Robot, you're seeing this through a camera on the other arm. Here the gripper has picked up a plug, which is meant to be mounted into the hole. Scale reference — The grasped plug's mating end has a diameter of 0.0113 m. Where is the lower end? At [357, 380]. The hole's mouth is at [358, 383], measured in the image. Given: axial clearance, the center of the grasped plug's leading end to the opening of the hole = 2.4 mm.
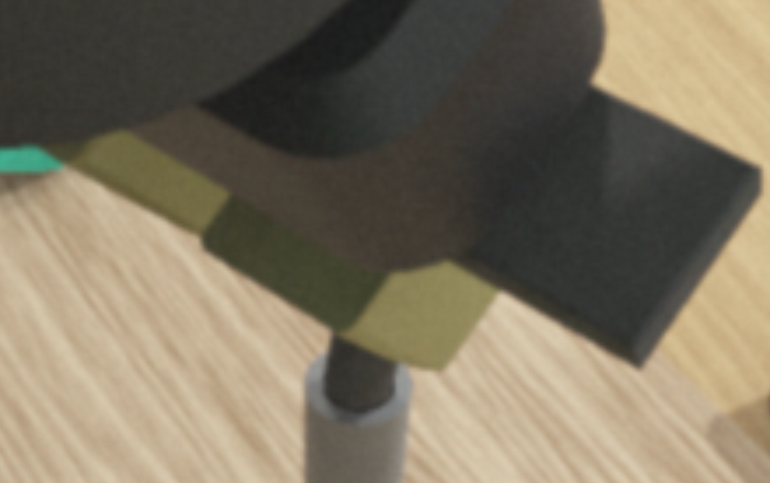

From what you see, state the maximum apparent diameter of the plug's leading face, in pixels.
70
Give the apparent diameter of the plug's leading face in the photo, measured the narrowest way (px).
57
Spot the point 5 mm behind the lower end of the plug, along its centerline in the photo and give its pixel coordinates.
[362, 361]
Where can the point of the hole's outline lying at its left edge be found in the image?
[320, 382]
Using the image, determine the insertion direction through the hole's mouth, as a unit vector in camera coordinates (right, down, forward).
[-0.05, 0.63, 0.78]
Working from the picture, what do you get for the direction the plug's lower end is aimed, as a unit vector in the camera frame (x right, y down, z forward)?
[-0.17, 0.49, 0.85]
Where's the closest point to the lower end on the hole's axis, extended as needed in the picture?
[358, 373]
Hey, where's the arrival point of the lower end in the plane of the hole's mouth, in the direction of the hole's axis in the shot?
[356, 390]
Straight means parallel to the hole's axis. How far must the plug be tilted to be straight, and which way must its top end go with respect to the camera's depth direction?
9 degrees, top end away from the camera
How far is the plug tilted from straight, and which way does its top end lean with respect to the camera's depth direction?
9 degrees, top end toward the camera
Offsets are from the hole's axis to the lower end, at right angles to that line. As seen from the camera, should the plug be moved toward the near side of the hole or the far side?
far
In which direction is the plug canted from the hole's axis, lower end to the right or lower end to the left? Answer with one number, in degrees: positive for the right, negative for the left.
-7
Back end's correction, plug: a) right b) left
b
